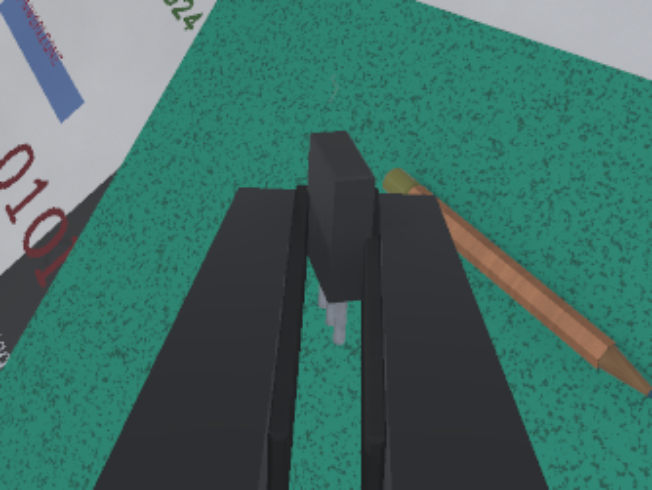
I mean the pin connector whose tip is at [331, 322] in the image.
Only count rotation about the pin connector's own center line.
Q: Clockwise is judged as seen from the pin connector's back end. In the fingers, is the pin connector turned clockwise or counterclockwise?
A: Counterclockwise
